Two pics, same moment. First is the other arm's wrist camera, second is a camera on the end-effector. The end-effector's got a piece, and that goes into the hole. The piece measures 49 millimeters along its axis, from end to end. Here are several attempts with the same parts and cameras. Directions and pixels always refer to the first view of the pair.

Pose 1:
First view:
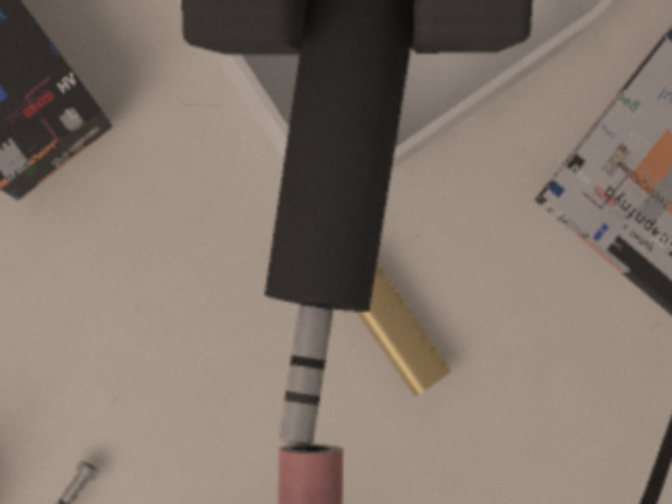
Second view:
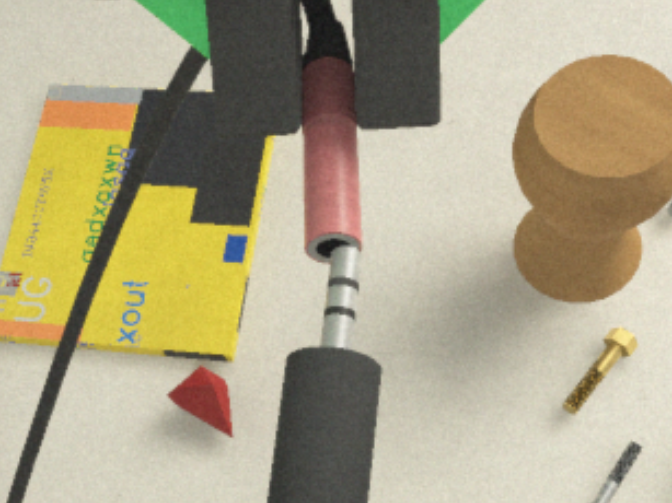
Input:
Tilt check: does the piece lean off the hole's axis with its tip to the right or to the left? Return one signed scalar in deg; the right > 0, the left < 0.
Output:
-8.1
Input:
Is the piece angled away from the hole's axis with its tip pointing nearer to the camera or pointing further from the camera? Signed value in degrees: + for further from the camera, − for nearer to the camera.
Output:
-5.0
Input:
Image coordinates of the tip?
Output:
[295, 445]
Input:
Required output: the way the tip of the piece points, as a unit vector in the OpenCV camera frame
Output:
[-0.15, 0.98, 0.11]

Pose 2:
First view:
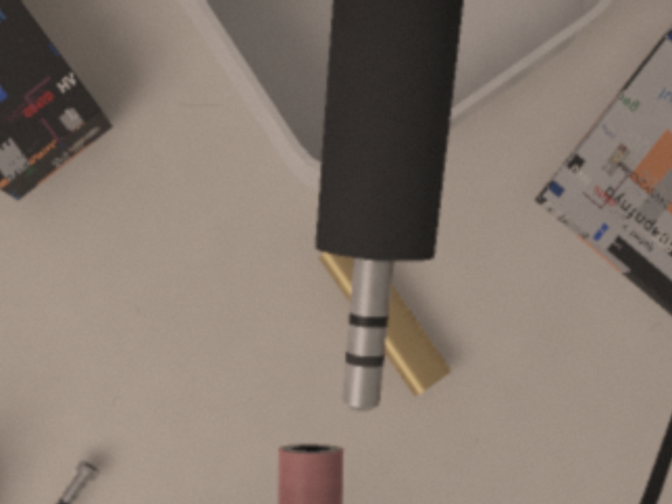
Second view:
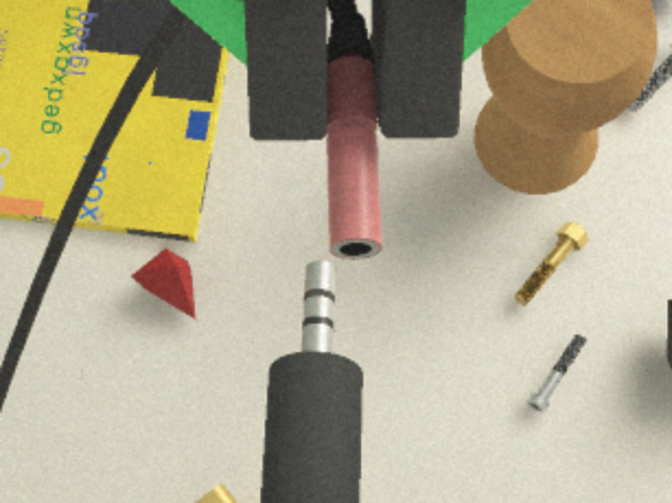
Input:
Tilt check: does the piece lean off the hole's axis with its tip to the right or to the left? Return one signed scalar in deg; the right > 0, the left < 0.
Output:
-3.7
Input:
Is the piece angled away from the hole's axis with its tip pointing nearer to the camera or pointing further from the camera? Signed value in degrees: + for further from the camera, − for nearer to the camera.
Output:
+9.1
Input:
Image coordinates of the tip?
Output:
[360, 407]
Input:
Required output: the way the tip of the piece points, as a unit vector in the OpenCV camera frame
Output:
[-0.07, 0.93, 0.35]

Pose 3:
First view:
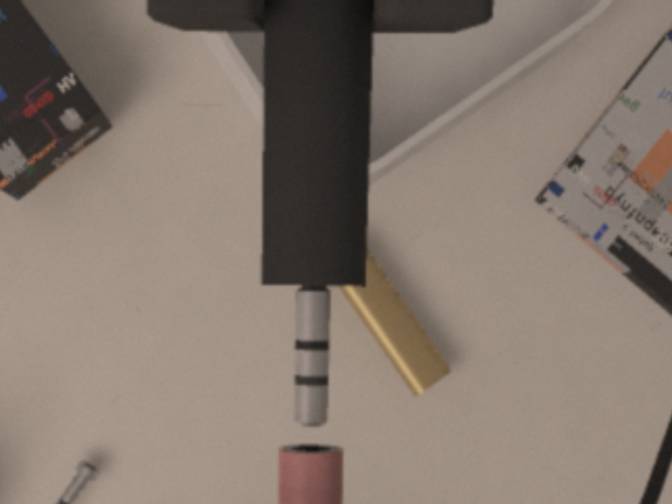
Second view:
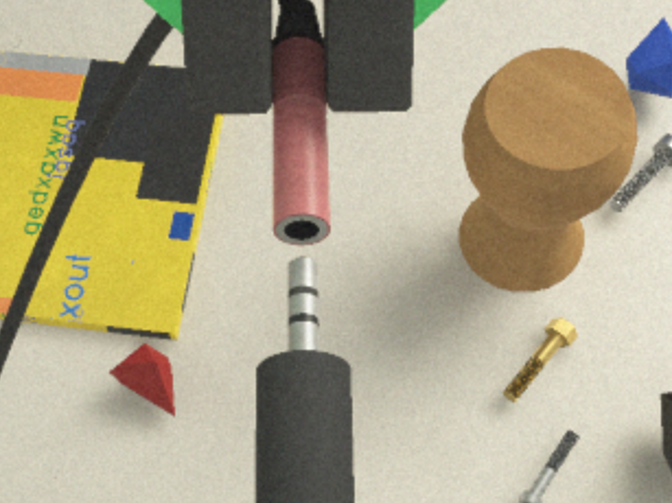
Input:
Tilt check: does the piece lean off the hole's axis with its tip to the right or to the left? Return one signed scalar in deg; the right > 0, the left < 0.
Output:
-0.5
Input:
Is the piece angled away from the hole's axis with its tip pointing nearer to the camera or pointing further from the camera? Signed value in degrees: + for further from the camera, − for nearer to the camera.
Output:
0.0
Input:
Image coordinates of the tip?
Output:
[310, 425]
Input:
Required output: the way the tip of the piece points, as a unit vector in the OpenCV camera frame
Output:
[-0.02, 0.98, 0.20]

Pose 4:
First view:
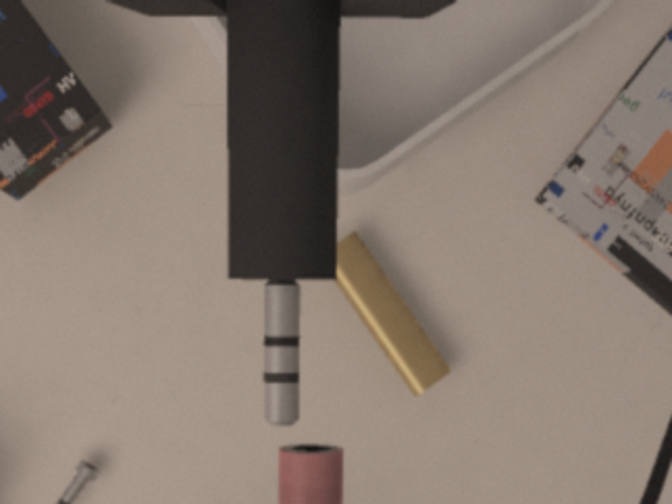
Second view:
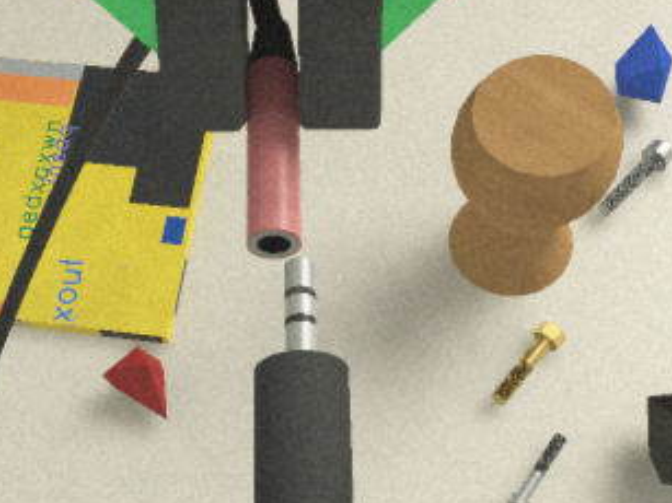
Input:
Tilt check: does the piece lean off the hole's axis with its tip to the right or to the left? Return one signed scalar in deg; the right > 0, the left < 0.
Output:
0.0
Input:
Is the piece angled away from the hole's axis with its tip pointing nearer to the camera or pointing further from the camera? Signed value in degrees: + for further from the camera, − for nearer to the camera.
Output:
0.0
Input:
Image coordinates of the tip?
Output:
[281, 424]
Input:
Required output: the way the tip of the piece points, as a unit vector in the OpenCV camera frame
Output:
[-0.01, 0.98, 0.20]

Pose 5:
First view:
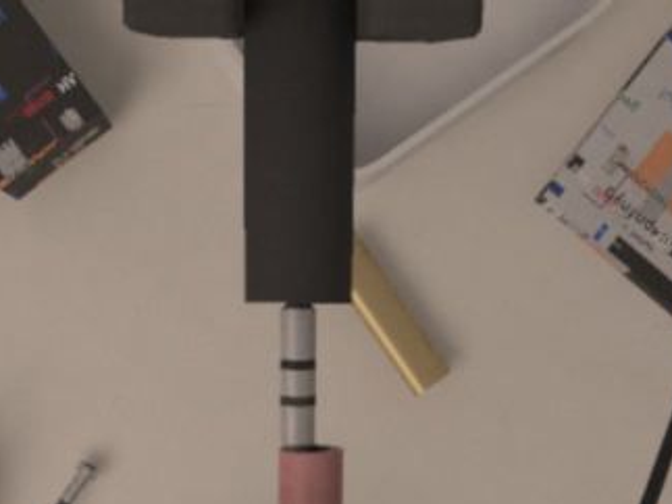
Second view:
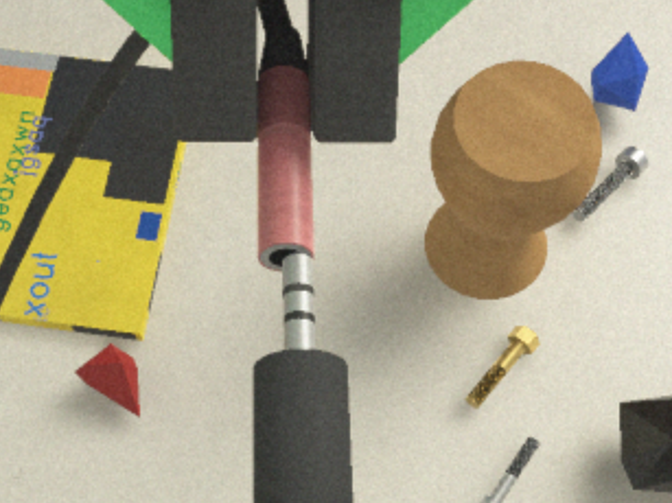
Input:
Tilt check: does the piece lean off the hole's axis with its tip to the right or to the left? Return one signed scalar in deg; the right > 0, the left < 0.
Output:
+0.2
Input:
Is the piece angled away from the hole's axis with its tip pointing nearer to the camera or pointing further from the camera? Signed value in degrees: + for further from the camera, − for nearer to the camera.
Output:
-0.8
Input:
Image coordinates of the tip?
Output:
[297, 447]
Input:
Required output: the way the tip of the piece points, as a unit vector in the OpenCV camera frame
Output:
[-0.01, 0.98, 0.19]
